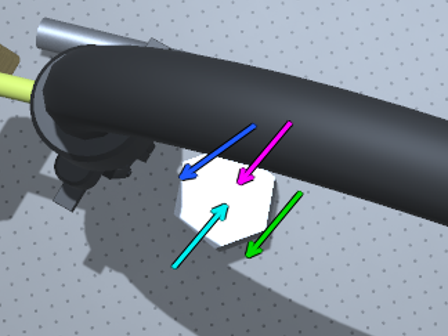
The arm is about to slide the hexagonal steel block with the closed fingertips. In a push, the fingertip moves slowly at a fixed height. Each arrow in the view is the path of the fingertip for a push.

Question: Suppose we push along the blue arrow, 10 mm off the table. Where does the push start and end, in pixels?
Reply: From (253, 125) to (182, 177)

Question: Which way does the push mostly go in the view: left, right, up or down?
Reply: left

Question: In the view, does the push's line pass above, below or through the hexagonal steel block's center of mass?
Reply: Above it

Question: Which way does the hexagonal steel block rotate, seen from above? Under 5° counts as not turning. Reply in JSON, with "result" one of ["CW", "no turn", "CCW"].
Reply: {"result": "CCW"}
